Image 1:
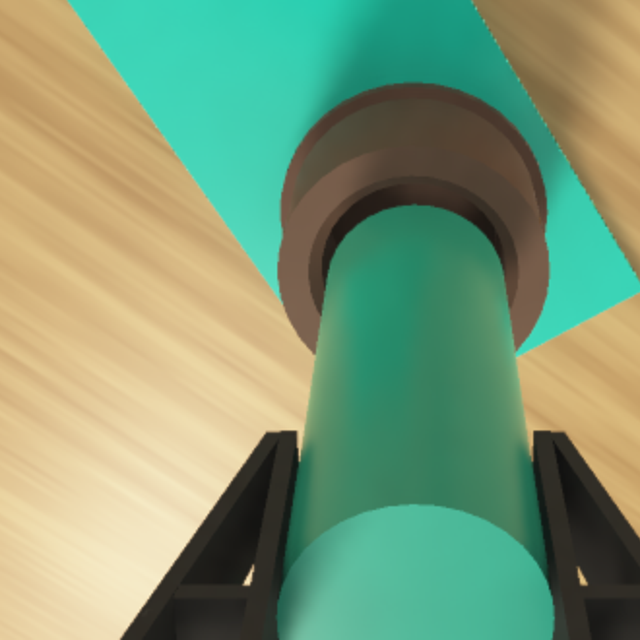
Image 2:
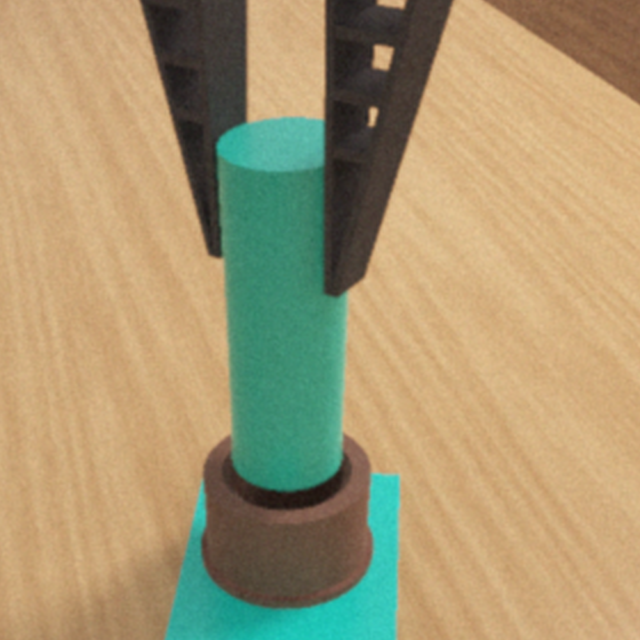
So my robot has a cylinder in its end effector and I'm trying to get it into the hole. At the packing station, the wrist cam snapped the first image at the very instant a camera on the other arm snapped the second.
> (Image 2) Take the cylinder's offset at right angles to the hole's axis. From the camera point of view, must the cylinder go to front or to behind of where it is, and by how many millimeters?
To front, 0.6 mm

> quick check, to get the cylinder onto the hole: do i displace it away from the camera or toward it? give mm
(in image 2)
toward the camera, 0.6 mm

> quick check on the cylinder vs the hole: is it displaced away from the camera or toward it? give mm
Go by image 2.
away from the camera, 0.6 mm
